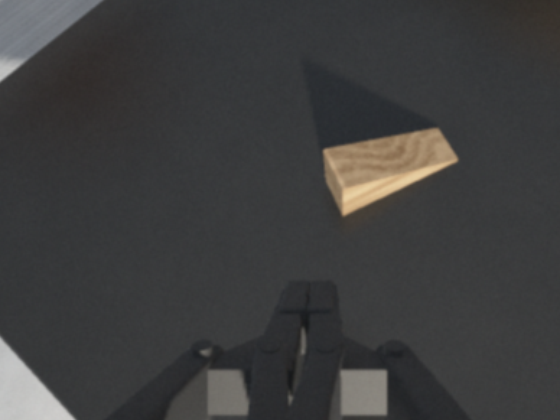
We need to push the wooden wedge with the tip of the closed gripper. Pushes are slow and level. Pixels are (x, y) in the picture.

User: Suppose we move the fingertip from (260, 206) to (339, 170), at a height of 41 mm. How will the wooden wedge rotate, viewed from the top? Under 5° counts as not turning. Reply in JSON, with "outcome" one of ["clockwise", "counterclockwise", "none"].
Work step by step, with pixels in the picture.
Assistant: In the picture, it goes mostly right.
The center of mass is at (377, 169). Projected to the push's height, it's at (380, 152).
The push's line passes through the center of mass.
Pushing right, through the center of mass, slides it with almost no turn.
Answer: {"outcome": "none"}
